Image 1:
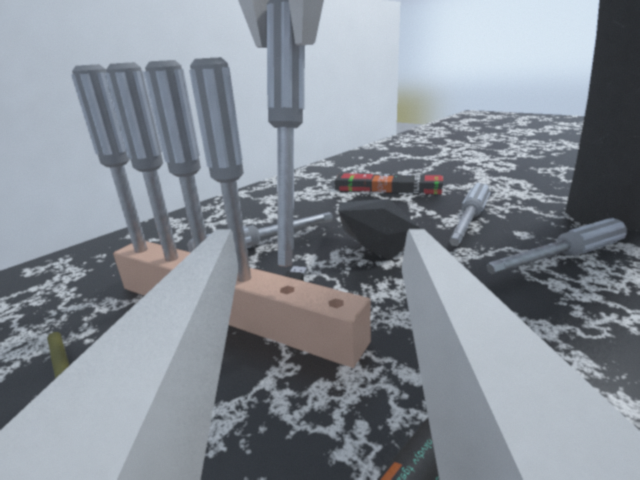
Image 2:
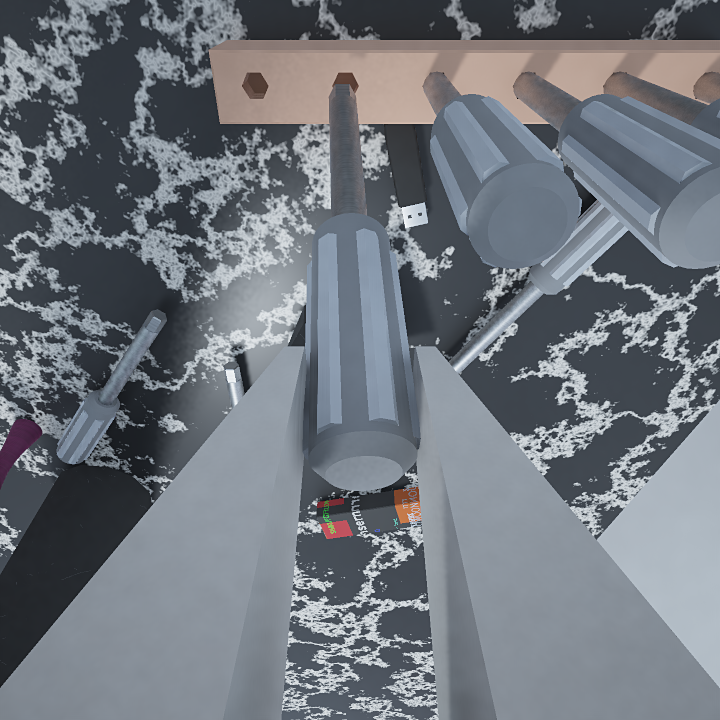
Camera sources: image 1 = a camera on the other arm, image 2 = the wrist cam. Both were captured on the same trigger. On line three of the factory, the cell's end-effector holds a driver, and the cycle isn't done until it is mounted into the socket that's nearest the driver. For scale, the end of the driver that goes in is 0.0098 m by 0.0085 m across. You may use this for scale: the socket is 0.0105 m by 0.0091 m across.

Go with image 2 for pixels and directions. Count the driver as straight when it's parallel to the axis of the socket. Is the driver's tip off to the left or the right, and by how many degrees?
The left, 3°
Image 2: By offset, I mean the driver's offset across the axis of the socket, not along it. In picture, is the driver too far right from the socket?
No
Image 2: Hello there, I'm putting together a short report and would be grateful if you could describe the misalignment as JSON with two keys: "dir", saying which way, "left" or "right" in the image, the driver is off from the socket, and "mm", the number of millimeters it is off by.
{"dir": "left", "mm": 0.7}
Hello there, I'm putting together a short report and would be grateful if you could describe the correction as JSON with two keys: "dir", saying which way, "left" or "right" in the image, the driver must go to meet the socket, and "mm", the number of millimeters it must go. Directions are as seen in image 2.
{"dir": "right", "mm": 0.7}
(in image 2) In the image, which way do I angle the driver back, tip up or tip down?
Tip down
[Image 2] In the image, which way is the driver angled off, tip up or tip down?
Tip up
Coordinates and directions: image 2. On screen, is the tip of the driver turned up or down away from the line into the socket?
up
